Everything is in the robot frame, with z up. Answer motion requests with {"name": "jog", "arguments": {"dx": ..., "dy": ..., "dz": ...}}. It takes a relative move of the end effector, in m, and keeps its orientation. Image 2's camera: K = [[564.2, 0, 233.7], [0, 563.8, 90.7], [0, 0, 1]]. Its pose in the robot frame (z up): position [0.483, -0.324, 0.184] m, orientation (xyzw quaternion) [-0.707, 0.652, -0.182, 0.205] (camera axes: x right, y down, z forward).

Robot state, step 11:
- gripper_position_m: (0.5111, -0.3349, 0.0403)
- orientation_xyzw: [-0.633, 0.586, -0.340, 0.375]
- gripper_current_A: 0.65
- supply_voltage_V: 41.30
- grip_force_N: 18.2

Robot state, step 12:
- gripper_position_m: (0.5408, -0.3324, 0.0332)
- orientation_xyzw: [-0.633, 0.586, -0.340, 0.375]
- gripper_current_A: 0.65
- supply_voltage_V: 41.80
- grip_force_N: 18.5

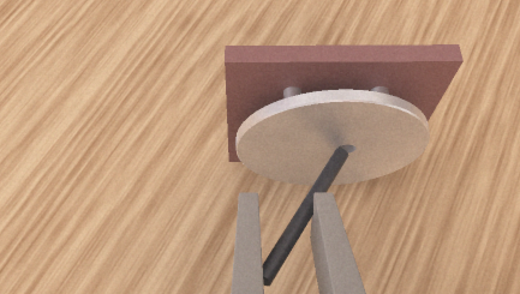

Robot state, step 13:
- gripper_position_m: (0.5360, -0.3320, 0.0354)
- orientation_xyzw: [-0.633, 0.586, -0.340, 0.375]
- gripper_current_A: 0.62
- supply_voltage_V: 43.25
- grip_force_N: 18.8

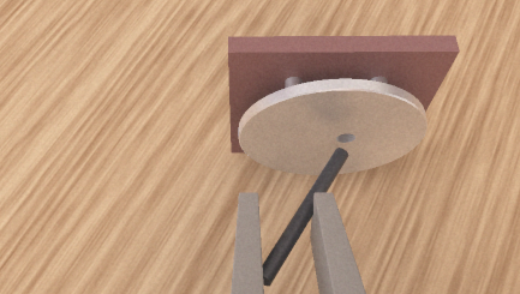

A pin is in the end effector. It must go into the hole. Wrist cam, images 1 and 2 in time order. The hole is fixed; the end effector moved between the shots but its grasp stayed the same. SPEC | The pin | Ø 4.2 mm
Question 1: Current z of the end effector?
0.0354 m
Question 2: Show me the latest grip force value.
18.8 N
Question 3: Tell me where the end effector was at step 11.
(0.5111, -0.3349, 0.0403)
